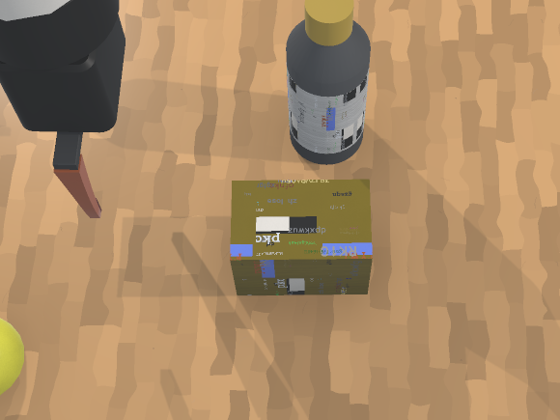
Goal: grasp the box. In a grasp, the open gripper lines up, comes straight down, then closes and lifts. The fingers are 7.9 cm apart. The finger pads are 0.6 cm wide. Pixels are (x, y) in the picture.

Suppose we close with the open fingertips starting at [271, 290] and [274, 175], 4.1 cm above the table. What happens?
It's held firmly, and lifts cleanly.
